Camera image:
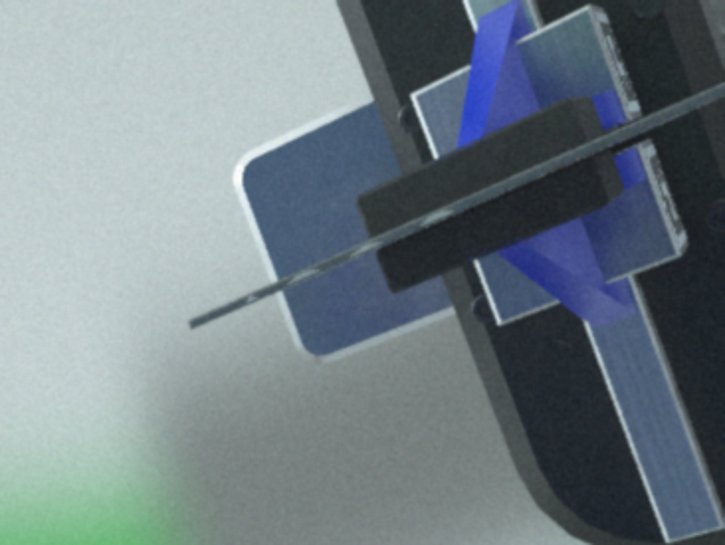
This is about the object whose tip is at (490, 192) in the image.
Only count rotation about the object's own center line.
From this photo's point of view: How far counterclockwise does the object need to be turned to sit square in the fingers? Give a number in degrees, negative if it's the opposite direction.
0

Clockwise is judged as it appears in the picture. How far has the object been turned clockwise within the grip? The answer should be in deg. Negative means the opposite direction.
0
